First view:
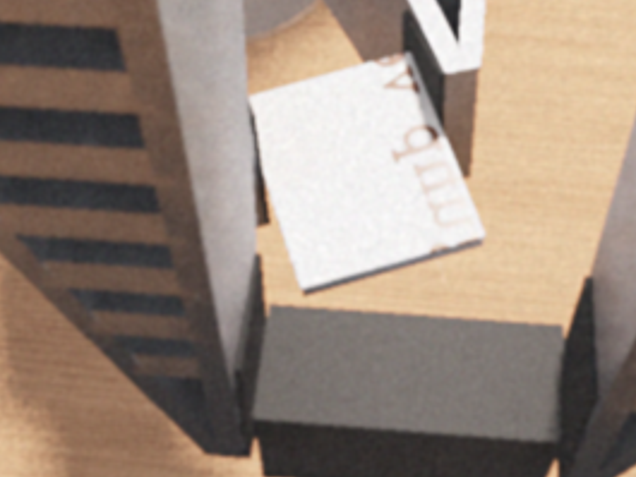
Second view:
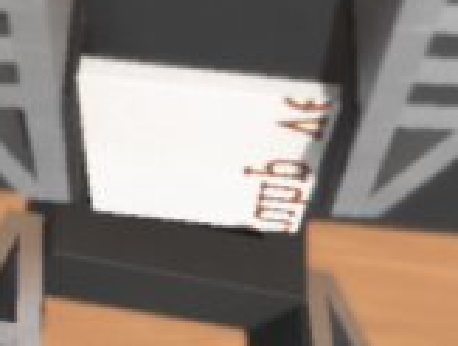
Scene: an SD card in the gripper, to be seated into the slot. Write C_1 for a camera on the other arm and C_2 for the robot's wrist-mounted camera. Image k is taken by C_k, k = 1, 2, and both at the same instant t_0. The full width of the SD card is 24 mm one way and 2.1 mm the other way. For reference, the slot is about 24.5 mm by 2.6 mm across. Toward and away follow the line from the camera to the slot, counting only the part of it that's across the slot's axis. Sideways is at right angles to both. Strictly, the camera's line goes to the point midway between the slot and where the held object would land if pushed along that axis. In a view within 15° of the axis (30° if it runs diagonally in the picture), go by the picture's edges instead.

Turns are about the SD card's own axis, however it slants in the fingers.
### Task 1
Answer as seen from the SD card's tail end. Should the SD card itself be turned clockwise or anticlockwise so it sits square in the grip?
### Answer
anticlockwise

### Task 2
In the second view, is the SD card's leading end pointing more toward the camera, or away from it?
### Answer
away

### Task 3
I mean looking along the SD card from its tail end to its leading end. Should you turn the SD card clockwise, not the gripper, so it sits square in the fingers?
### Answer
no
